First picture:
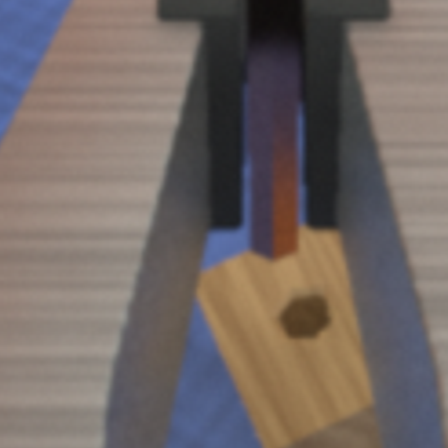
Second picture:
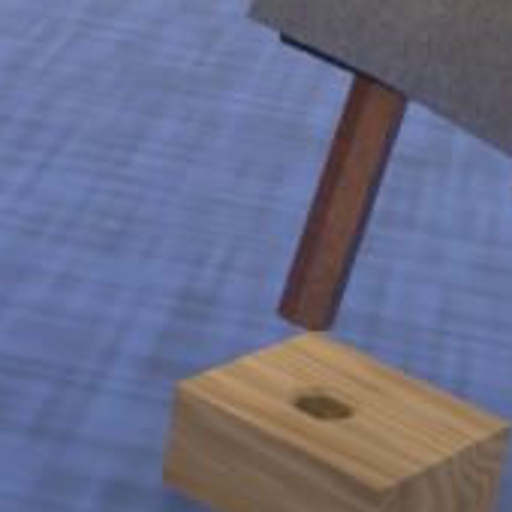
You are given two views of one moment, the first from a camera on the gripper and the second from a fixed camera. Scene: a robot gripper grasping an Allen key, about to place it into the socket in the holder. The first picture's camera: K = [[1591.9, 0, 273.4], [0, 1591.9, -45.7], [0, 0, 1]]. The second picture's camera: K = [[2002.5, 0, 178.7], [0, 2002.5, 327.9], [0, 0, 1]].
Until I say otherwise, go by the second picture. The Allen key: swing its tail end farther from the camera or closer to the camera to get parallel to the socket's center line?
closer

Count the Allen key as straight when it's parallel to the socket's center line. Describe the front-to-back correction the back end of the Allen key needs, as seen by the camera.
Leaning toward the camera

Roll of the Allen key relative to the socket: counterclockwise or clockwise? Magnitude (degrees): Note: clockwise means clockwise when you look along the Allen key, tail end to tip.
clockwise, 20.3°

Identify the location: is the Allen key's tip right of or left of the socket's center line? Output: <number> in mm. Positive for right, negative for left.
-3.7

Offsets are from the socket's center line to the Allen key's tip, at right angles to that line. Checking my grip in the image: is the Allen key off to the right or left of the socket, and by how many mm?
Left, 3.7 mm

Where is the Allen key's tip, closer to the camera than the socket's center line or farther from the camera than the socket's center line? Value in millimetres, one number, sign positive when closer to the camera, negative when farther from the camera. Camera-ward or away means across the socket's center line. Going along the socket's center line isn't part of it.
-2.4

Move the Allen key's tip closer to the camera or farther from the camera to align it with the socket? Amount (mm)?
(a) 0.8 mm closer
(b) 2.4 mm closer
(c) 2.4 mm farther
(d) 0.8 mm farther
b

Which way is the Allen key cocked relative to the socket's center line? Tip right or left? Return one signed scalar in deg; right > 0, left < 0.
-8.4

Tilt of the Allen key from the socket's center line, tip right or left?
left

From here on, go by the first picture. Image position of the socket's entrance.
(303, 312)

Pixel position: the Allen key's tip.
(273, 244)

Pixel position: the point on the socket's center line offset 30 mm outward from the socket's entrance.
(235, 130)

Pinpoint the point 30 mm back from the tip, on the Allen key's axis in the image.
(273, 29)

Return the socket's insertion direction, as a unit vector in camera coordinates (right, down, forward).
[0.24, 0.75, 0.61]

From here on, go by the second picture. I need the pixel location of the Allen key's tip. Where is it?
(303, 323)

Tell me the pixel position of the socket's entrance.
(324, 403)

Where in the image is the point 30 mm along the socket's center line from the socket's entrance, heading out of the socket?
(373, 133)

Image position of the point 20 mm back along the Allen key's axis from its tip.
(364, 141)

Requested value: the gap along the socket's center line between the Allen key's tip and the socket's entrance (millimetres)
7.5 mm

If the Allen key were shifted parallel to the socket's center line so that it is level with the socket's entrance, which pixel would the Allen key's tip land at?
(292, 387)

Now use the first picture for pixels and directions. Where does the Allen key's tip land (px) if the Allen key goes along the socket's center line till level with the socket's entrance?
(289, 286)
